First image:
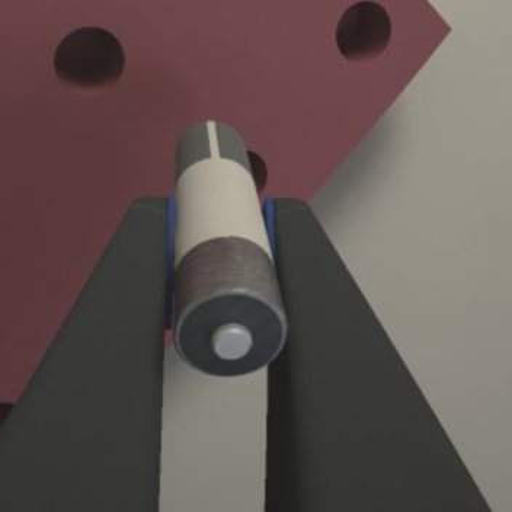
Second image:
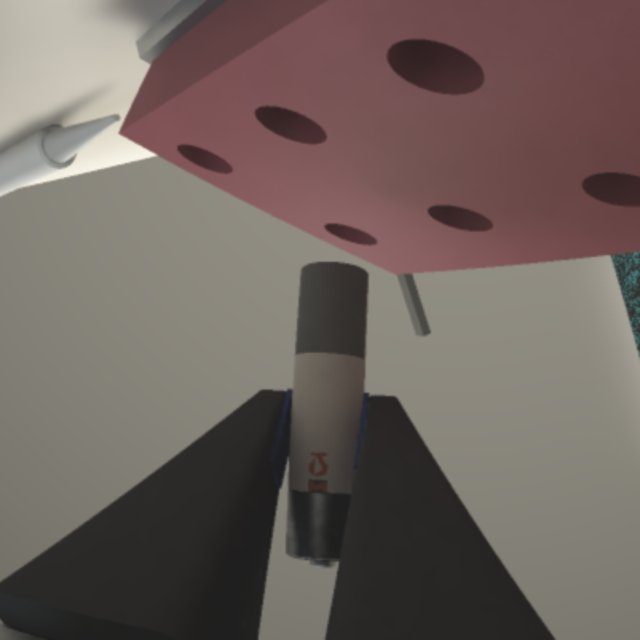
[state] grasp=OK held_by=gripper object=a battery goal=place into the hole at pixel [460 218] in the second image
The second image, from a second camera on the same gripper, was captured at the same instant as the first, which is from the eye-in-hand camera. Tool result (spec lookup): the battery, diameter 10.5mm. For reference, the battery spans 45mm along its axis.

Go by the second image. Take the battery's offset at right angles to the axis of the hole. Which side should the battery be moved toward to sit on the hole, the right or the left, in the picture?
right

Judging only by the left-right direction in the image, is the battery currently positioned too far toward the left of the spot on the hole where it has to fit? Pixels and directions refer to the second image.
Yes

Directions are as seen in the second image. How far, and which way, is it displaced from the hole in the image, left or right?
17 mm left

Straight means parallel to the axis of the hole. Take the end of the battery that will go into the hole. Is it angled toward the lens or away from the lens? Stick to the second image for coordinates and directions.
Away from the lens

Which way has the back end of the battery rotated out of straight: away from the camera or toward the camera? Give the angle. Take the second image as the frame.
Toward the camera, 3°

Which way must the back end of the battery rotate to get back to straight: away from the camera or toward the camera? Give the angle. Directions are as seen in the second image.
Away from the camera, 3°

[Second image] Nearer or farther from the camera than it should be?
nearer

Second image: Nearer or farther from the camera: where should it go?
farther

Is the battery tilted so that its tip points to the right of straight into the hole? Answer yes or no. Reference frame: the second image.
no

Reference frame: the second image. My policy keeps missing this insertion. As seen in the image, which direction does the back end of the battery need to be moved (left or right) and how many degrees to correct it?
Left, 14 degrees
